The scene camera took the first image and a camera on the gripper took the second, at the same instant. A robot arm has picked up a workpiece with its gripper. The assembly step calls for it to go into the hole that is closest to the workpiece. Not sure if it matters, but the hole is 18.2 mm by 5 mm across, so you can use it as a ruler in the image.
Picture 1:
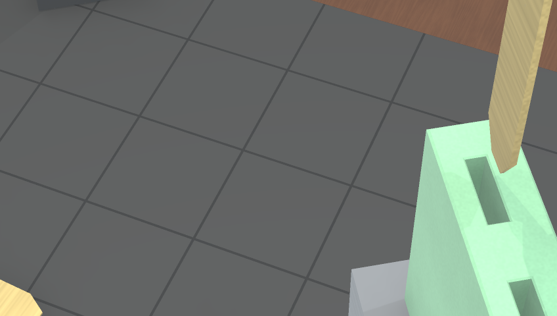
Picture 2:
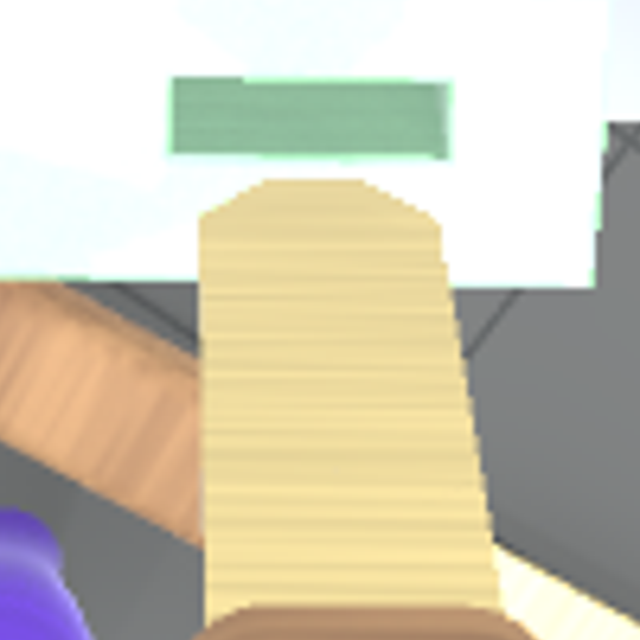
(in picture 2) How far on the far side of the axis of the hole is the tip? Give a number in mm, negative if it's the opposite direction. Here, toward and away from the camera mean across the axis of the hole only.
+1
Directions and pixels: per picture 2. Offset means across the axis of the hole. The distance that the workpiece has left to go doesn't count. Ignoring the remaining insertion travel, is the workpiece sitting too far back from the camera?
Yes.
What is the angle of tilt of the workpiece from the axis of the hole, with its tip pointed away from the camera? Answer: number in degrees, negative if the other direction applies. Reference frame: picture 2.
0
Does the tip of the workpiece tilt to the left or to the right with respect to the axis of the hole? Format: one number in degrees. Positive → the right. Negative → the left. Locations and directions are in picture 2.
-1
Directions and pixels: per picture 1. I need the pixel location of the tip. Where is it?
[497, 161]
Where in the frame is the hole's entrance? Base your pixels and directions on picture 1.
[487, 188]
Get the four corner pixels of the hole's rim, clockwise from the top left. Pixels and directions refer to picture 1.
[464, 158], [486, 155], [510, 220], [488, 223]
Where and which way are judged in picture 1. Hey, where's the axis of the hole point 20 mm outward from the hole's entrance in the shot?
[498, 131]
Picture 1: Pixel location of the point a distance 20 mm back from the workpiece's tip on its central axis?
[509, 100]
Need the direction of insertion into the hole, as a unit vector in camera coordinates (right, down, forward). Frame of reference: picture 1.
[0.01, 0.61, 0.79]
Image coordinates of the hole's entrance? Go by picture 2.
[309, 120]
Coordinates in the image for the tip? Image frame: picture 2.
[314, 185]
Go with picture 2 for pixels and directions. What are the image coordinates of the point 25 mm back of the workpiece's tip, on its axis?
[327, 330]
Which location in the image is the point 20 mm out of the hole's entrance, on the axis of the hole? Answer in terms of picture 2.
[315, 225]
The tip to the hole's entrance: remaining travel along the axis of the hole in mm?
9 mm
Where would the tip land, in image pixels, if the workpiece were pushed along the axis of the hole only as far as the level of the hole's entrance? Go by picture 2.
[311, 139]
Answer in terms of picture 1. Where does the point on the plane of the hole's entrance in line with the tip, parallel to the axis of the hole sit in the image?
[492, 187]
